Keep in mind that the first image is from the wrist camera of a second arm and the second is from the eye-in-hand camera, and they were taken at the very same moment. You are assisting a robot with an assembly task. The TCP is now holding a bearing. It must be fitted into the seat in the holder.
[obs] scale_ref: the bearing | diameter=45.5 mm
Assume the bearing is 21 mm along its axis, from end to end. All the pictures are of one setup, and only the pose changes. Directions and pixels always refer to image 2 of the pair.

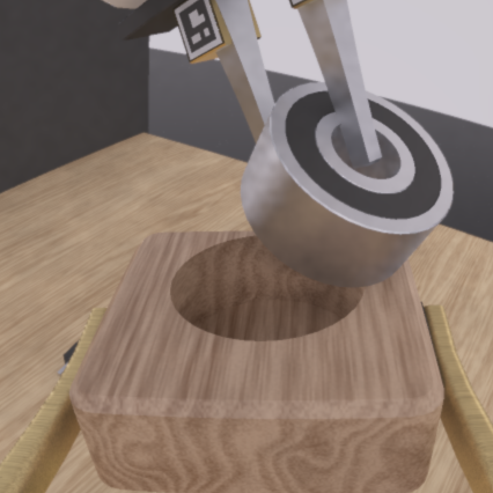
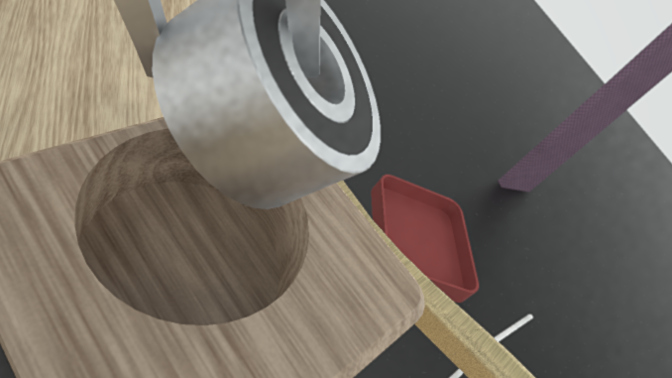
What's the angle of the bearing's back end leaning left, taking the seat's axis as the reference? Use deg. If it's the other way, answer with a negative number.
-32

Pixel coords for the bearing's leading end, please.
[240, 108]

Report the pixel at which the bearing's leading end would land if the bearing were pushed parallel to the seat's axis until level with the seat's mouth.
[227, 144]

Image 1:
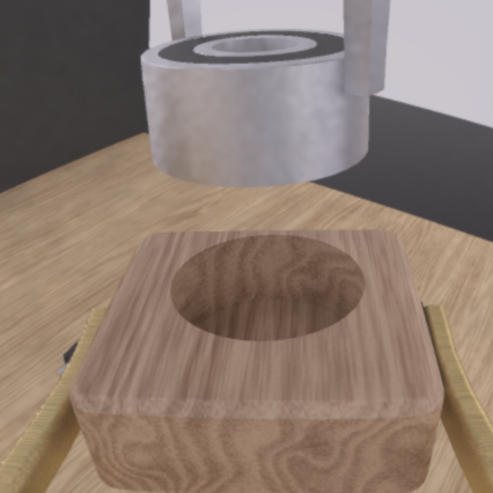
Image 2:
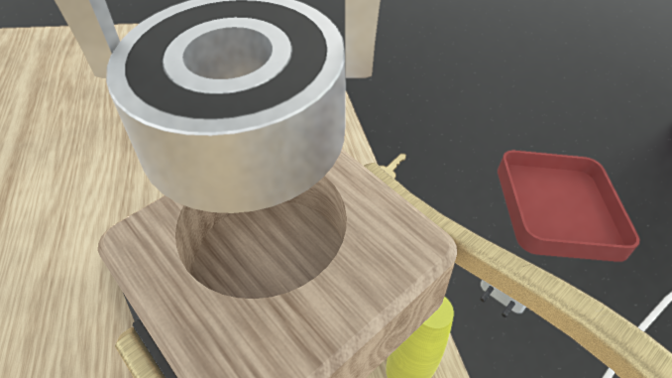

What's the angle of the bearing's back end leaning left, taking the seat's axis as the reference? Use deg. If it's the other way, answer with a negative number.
0

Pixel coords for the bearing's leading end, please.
[244, 131]

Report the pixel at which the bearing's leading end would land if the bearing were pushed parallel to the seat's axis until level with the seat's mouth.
[262, 220]
